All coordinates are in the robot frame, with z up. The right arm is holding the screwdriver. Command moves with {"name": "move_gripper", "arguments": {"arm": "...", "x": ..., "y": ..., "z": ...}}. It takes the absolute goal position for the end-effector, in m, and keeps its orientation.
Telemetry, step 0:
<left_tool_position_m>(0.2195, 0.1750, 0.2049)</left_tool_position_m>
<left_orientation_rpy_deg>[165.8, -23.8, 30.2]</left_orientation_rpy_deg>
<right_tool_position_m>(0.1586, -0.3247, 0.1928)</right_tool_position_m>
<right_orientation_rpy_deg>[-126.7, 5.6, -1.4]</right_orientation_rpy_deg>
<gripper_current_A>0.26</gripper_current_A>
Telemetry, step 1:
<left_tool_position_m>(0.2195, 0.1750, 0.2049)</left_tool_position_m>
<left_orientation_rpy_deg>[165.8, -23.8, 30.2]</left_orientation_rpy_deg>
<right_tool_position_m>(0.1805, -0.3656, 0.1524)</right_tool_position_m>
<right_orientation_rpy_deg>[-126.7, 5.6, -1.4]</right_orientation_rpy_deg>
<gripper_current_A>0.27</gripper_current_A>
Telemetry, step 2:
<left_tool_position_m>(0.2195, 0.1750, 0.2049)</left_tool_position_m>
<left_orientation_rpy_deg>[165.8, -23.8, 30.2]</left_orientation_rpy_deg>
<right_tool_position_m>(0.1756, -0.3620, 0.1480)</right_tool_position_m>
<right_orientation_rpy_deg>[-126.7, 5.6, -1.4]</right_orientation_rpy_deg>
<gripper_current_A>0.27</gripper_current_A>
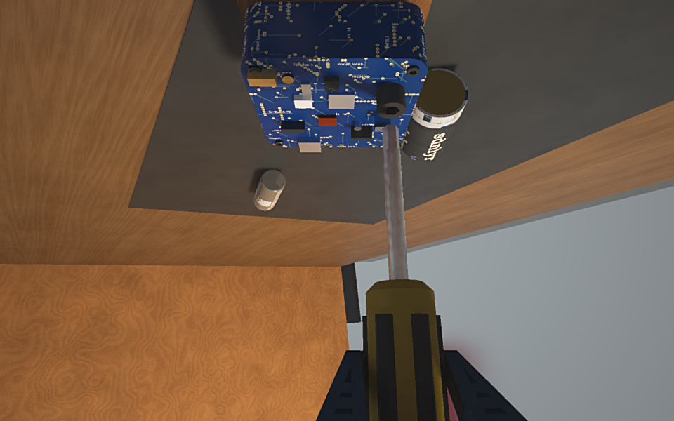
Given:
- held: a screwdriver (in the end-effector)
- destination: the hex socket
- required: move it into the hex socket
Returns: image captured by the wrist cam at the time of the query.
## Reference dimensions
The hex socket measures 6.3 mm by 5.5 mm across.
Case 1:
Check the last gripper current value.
0.27 A
